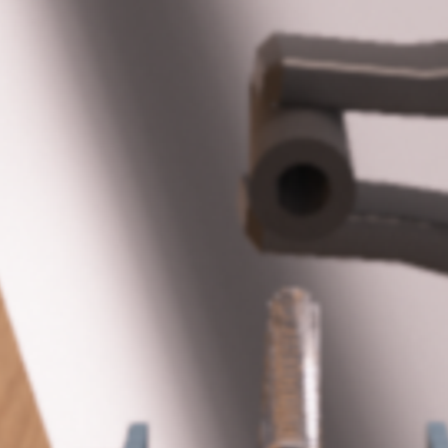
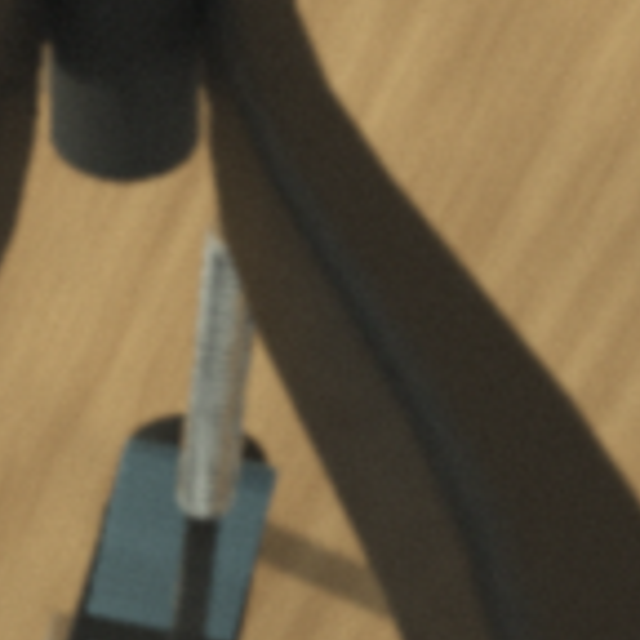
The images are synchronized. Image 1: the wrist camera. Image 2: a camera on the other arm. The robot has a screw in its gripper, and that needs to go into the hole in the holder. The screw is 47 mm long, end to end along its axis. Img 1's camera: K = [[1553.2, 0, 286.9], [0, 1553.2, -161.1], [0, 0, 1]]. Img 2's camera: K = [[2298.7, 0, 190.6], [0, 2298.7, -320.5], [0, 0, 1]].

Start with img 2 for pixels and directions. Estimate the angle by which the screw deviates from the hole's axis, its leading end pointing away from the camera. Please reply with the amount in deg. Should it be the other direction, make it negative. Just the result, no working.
-2
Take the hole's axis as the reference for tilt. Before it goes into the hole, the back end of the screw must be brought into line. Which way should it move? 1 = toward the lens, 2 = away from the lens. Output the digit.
1
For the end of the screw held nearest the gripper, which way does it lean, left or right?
left
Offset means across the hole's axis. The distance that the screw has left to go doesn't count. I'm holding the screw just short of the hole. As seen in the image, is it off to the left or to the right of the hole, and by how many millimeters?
To the right, 8.8 mm
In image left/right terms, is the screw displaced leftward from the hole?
No
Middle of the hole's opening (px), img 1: [302, 189]
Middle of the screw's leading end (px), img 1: [293, 310]
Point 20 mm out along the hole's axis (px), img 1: [309, 266]
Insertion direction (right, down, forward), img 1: [-0.02, -0.14, 0.99]
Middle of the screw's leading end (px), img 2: [237, 229]
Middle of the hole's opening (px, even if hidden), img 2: [125, 129]
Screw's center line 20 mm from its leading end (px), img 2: [217, 396]
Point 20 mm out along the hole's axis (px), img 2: [123, 316]
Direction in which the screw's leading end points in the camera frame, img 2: [0.07, -0.83, -0.56]
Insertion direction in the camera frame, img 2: [0.02, -0.85, -0.52]
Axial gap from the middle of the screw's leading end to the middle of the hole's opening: 10.4 mm
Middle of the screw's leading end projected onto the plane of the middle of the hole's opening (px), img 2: [242, 129]
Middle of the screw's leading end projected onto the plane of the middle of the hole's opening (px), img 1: [291, 268]
